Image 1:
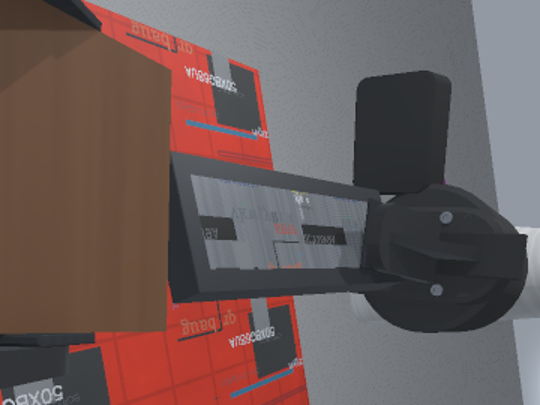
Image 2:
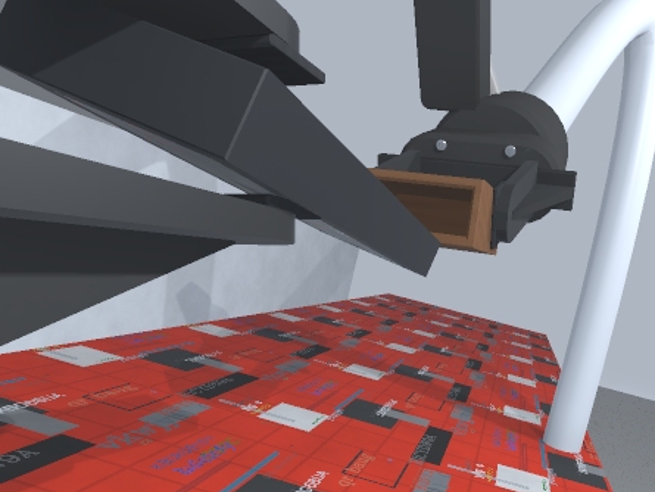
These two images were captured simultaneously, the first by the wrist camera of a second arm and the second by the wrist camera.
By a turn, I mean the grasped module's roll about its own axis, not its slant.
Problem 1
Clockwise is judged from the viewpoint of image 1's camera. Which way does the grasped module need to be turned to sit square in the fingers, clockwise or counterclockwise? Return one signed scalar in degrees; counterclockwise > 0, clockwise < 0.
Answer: -21.0

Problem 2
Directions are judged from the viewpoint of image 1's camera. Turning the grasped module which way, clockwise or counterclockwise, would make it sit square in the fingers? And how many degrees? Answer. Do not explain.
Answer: clockwise, 21.0°
